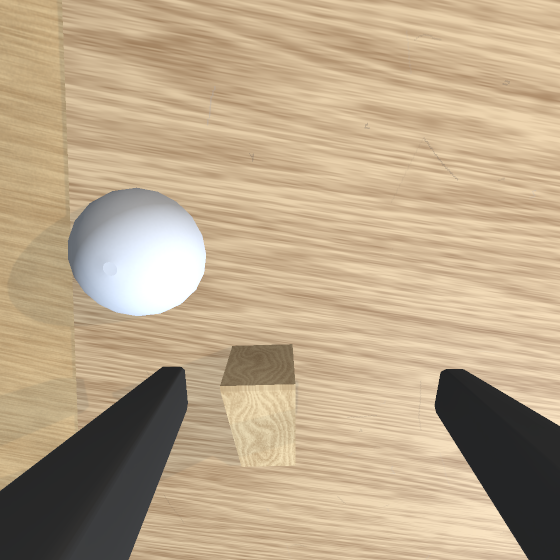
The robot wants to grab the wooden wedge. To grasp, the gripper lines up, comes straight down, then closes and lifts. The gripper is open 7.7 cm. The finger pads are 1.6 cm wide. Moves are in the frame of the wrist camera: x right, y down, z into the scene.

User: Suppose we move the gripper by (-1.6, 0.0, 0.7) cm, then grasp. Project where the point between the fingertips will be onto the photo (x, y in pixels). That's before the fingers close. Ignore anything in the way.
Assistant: (261, 381)

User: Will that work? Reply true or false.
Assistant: true
